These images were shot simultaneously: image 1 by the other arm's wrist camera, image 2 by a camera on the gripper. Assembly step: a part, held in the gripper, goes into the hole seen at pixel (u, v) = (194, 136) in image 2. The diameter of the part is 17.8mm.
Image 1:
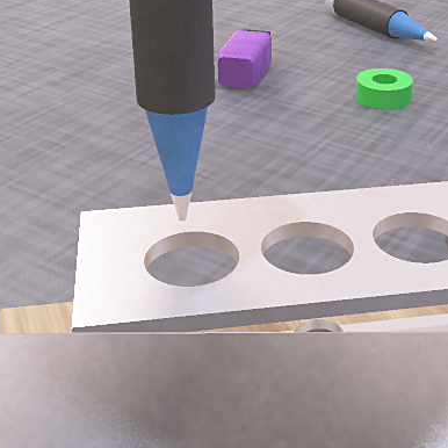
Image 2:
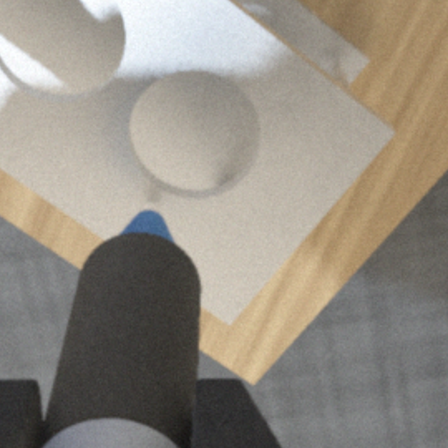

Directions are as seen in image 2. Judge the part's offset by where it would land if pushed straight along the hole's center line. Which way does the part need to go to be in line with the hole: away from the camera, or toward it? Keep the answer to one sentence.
It needs to go toward the camera.
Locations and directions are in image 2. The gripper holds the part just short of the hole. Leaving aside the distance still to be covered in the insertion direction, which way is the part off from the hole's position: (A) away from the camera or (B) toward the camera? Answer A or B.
A
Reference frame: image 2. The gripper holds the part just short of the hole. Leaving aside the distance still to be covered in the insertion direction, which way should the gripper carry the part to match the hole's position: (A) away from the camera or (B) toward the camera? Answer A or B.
B
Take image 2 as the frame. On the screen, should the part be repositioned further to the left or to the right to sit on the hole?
It should be repositioned further to the right.
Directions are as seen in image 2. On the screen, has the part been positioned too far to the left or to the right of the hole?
It has been positioned too far to the left.
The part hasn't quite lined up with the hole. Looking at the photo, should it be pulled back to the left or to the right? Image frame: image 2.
It should be pulled back to the right.
